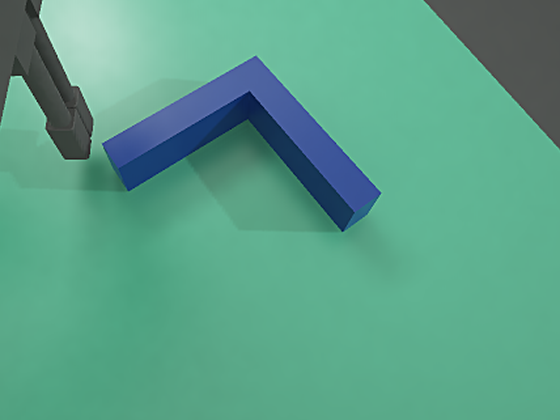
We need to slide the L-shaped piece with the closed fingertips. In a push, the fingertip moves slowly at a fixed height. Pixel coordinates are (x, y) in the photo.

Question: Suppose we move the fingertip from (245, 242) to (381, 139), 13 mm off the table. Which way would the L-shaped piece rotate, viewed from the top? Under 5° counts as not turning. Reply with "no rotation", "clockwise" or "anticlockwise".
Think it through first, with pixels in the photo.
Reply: In the photo, it goes mostly right.
The center of mass is at (245, 136).
The push's line passes below the center of mass.
Pushing right, below the center of mass, turns it counterclockwise.
Answer: anticlockwise
